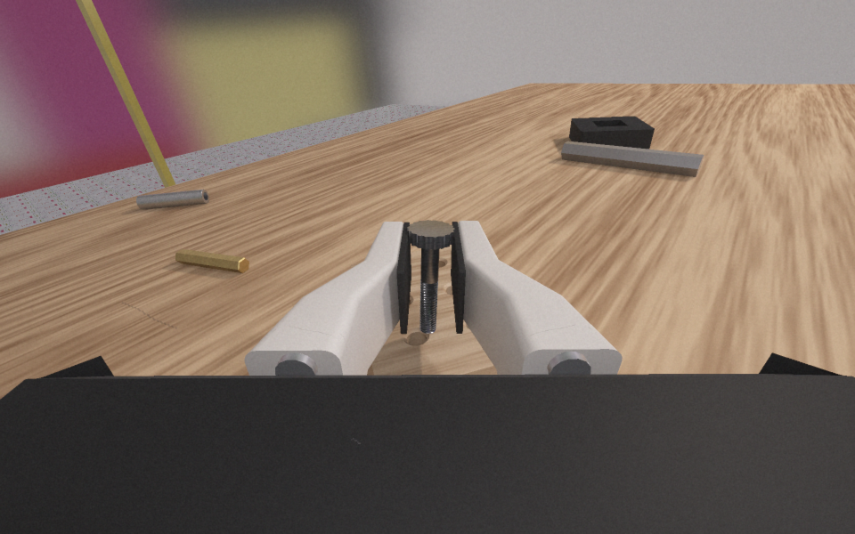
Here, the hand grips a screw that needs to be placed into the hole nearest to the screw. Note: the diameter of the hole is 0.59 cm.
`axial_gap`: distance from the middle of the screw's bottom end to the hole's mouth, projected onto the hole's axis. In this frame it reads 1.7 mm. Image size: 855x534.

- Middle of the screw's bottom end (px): [427, 329]
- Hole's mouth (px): [416, 336]
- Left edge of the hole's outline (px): [406, 337]
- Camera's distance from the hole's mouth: 10.8 cm
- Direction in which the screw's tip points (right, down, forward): [-0.02, 0.89, 0.45]
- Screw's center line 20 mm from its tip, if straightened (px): [422, 272]
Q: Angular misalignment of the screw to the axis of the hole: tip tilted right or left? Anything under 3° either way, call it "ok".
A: Left
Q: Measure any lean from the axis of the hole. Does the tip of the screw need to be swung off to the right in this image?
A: Yes.
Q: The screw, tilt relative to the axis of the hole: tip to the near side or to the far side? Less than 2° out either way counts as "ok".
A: Near side
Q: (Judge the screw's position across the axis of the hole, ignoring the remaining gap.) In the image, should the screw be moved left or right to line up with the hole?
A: Left
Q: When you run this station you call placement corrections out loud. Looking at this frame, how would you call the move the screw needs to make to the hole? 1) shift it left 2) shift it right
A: 1
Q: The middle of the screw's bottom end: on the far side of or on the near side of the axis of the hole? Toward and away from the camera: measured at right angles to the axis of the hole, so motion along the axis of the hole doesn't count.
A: Far side
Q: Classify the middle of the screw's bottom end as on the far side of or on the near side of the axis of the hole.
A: Far side
